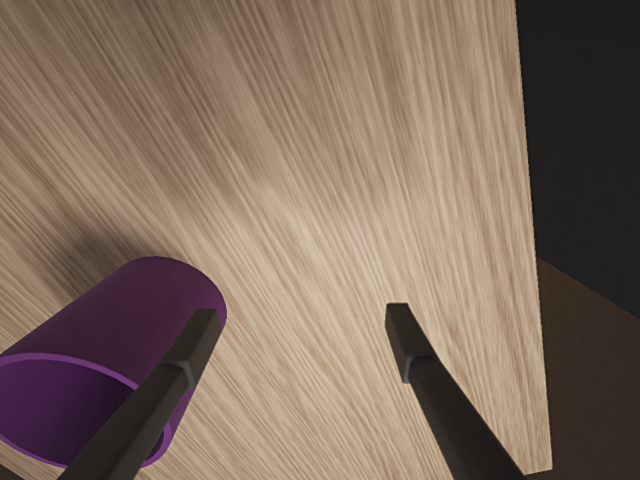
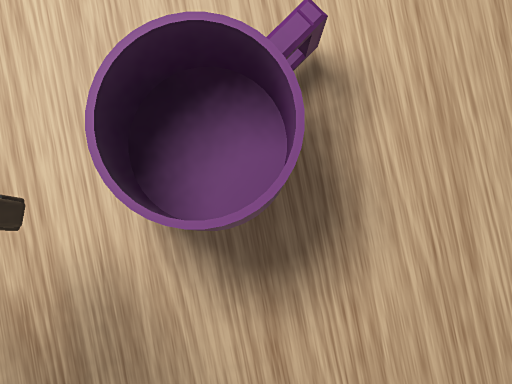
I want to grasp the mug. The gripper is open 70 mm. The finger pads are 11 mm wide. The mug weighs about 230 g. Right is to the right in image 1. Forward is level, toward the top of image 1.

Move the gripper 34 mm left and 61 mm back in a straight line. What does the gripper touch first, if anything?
The mug
